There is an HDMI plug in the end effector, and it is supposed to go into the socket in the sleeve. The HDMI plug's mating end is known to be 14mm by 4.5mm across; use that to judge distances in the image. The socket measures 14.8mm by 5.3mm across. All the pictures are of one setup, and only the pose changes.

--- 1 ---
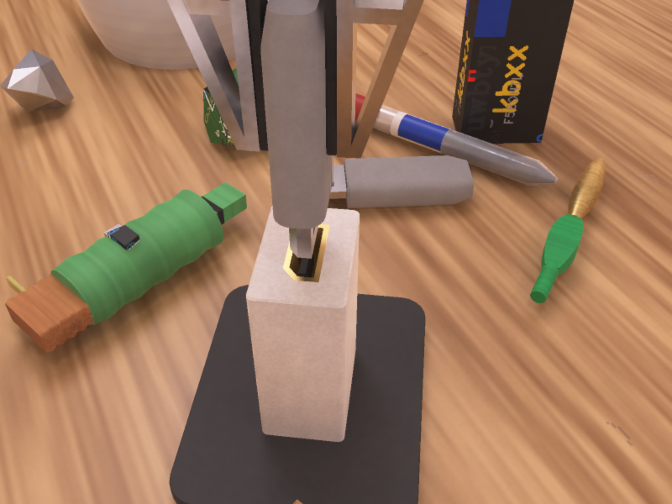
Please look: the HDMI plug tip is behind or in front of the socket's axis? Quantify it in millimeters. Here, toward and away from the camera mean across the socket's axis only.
0.0 mm

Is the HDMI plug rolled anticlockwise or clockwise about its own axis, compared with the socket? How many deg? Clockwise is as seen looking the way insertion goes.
0°

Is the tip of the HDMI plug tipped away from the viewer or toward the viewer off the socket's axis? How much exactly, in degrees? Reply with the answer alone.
0°

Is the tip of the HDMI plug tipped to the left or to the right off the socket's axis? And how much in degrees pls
0°

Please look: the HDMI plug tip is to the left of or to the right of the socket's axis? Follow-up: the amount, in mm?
0.0 mm

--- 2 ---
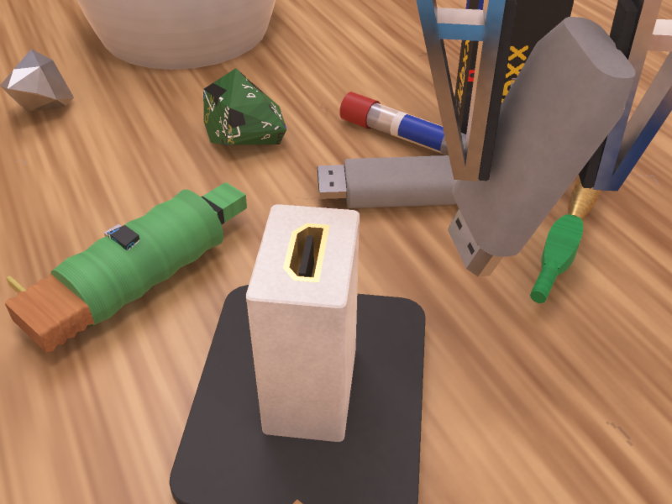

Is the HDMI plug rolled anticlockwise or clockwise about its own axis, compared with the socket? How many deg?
25° anticlockwise

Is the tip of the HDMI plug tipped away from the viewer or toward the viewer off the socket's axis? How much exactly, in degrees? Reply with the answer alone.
5° away

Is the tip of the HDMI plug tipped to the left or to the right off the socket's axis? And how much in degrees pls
17° left

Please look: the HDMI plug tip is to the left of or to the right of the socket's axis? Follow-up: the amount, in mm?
31.8 mm right

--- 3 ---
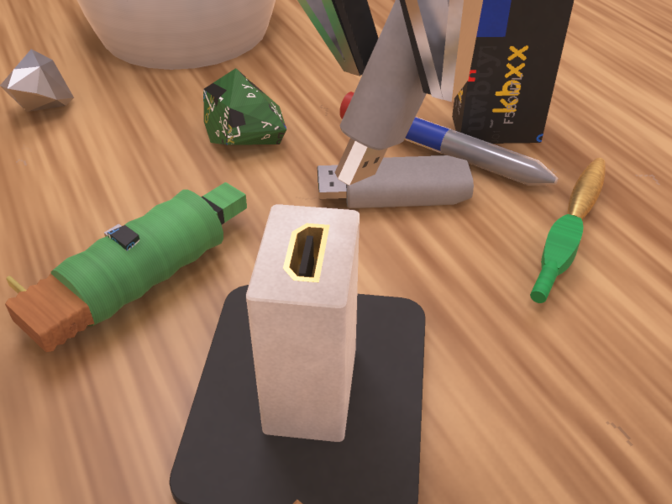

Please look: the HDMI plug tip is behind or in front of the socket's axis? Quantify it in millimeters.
10.7 mm behind

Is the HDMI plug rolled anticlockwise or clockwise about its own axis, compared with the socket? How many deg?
23° clockwise

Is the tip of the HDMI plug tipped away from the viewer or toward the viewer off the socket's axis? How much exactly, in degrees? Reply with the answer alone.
17° toward

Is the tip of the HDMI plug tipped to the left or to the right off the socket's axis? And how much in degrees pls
23° left

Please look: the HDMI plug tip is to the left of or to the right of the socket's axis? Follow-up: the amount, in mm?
9.6 mm right
